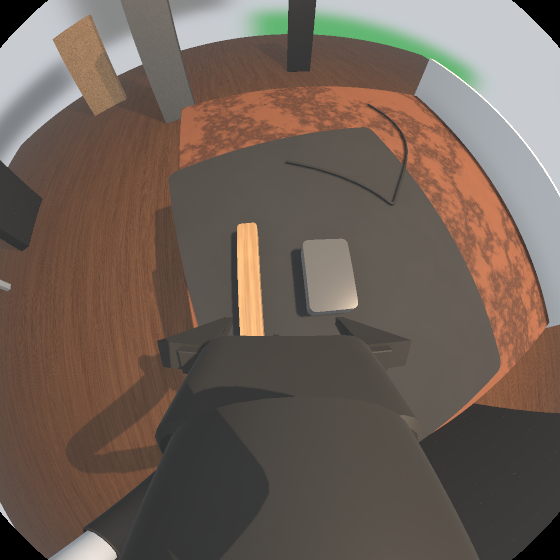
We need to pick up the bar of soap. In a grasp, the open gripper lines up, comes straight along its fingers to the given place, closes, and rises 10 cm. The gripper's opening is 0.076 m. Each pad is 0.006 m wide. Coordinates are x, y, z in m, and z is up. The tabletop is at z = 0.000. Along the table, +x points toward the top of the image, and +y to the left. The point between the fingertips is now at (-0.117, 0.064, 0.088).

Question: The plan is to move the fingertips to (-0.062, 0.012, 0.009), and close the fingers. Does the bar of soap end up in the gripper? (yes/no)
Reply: yes

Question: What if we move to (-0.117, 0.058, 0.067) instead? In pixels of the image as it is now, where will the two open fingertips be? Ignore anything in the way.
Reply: (244, 324) and (336, 323)

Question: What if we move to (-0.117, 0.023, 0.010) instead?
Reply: (285, 330) and (354, 328)

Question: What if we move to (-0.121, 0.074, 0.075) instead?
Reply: (223, 326) and (319, 327)

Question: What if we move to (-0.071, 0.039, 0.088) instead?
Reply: (267, 262) and (360, 263)

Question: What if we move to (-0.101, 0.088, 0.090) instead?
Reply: (202, 298) and (303, 299)

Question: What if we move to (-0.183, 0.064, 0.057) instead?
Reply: (238, 400) and (327, 399)

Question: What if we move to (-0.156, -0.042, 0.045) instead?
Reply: (356, 365) and (422, 357)
